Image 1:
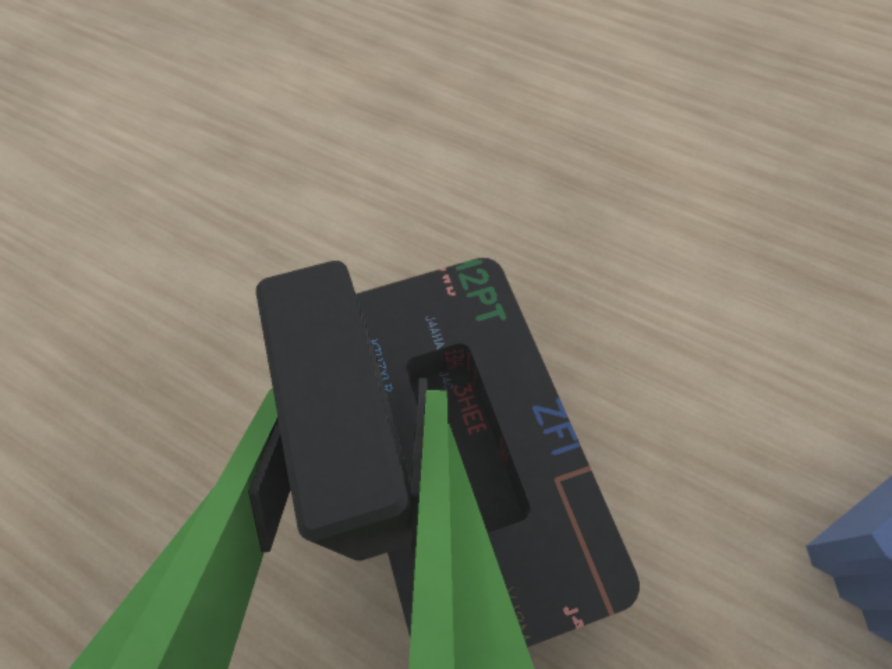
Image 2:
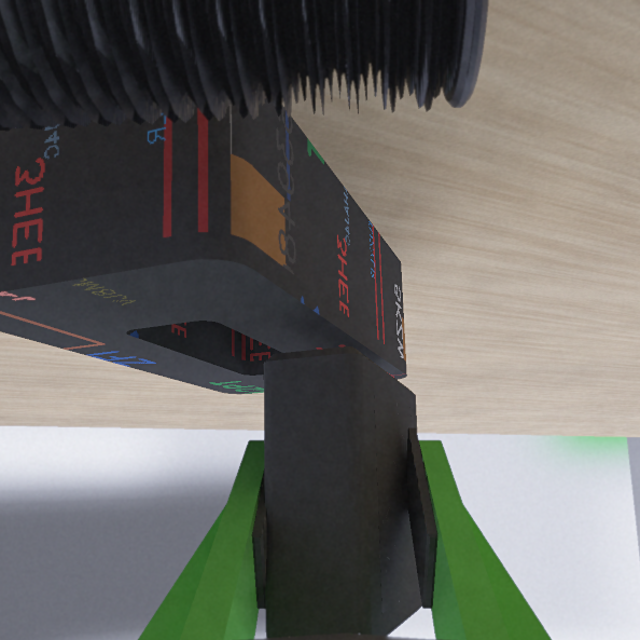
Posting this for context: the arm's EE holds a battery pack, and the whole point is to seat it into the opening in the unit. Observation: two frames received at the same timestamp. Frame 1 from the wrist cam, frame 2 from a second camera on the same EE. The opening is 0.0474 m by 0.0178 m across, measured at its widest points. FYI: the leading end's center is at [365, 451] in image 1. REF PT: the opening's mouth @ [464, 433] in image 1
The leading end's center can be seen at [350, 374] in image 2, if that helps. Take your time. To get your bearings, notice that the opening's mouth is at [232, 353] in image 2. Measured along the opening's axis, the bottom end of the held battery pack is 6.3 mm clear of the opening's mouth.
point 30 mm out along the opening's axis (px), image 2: [234, 506]
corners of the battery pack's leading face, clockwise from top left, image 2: [270, 354], [351, 345], [409, 389], [349, 393]
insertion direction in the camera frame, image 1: [0.03, 0.44, 0.90]
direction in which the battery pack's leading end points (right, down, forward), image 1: [0.02, 0.43, 0.90]
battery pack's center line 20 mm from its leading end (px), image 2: [353, 481]
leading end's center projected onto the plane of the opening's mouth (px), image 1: [369, 457]

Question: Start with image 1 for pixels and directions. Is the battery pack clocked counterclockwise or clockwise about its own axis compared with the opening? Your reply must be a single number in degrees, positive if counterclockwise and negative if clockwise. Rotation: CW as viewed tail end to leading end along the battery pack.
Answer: -1

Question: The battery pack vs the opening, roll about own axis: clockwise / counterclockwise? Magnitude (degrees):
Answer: 1 degree clockwise

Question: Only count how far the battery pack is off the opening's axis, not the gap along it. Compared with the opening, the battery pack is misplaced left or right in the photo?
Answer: Left

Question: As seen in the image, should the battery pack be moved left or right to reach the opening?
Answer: Right
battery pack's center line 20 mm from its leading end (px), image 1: [350, 426]
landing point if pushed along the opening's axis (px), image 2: [349, 341]

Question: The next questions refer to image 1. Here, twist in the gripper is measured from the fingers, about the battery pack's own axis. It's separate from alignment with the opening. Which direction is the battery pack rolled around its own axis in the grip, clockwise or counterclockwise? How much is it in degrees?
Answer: 17 degrees counterclockwise

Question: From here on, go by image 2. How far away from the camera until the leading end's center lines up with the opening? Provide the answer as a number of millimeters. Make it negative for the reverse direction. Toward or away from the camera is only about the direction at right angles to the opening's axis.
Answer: 8

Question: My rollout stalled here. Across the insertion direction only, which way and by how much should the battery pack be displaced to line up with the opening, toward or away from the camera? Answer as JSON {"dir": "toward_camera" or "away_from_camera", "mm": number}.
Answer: {"dir": "away_from_camera", "mm": 8}
